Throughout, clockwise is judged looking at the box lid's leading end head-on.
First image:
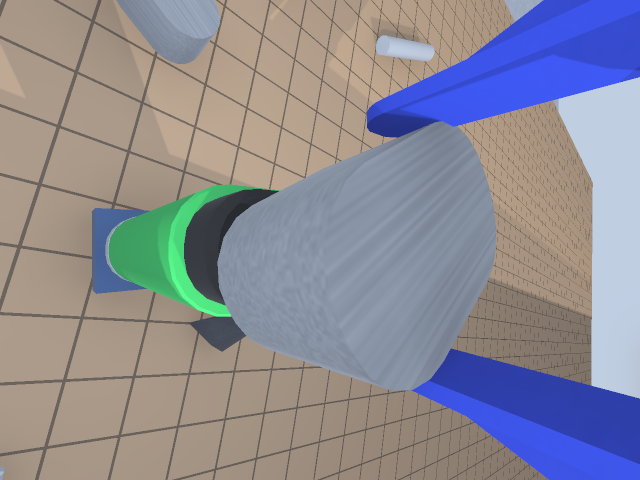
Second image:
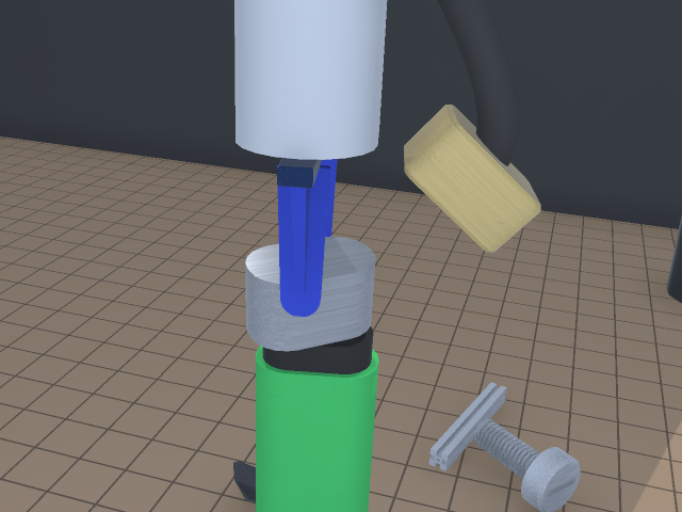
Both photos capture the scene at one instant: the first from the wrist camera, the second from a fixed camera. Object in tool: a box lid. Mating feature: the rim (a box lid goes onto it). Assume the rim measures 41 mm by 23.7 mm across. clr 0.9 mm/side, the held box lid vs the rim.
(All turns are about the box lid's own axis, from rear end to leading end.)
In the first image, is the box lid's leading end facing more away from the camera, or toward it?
away
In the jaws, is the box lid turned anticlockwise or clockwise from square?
clockwise
